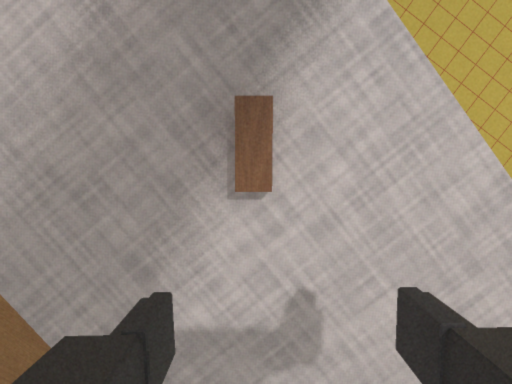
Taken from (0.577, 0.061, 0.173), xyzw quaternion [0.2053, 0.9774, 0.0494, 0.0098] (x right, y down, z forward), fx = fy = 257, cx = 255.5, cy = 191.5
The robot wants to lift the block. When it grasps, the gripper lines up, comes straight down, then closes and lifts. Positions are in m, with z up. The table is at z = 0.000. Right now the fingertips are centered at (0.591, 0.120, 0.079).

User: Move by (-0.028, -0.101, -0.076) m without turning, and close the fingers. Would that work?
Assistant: Yes.

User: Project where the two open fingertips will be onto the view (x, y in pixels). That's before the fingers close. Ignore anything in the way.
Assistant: (183, 97) and (316, 95)

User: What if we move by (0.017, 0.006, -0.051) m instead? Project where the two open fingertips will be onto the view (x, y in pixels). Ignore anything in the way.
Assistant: (180, 290) and (325, 287)

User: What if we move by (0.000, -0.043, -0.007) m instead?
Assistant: (133, 219) and (347, 214)

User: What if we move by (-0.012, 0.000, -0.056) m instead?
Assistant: (221, 259) and (364, 256)

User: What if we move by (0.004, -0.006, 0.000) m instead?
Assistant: (158, 314) and (380, 310)
